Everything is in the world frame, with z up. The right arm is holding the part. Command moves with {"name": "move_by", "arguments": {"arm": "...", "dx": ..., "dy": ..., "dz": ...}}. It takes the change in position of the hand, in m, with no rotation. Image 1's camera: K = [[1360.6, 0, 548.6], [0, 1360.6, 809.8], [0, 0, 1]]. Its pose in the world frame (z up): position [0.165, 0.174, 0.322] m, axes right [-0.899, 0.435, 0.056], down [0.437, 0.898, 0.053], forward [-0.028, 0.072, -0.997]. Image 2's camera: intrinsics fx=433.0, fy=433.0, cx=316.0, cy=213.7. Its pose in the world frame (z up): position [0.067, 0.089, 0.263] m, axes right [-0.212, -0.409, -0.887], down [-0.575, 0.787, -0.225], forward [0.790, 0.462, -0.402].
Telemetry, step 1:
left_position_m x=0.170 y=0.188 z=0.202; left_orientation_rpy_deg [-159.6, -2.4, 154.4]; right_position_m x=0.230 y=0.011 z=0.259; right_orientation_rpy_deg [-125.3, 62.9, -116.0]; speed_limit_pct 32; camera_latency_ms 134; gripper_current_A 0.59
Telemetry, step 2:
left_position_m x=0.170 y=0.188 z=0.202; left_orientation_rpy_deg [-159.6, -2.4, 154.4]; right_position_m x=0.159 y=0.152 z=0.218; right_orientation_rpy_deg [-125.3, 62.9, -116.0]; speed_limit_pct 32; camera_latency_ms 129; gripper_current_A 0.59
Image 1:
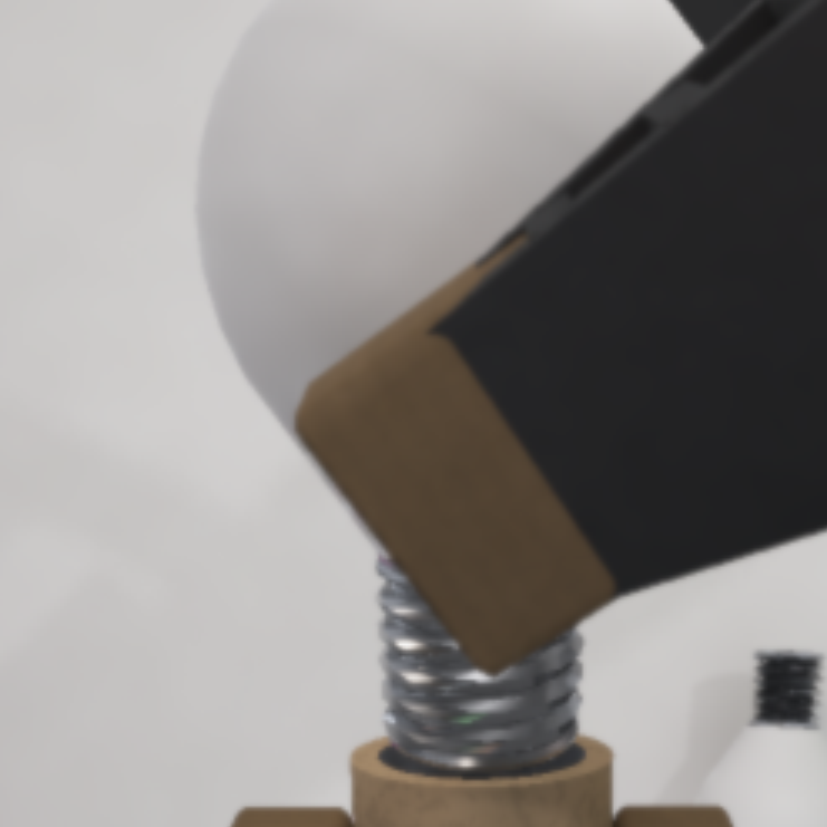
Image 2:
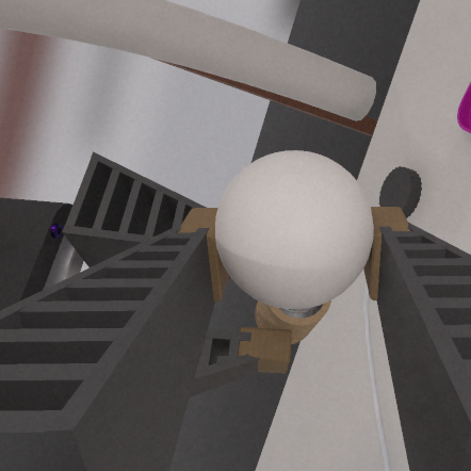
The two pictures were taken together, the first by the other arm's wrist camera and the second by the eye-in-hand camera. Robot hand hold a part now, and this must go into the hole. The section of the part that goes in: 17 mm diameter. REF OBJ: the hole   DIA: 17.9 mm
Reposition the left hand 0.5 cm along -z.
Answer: {"name": "move_by", "arguments": {"arm": "left", "dx": 0.000, "dy": 0.000, "dz": -0.005}}
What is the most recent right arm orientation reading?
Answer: [-125.3, 62.9, -116.0]
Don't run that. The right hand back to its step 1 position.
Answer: {"name": "move_by", "arguments": {"arm": "right", "dx": 0.071, "dy": -0.141, "dz": 0.041}}
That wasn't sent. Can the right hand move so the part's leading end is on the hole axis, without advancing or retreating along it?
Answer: {"name": "move_by", "arguments": {"arm": "right", "dx": 0.000, "dy": 0.000, "dz": 0.000}}
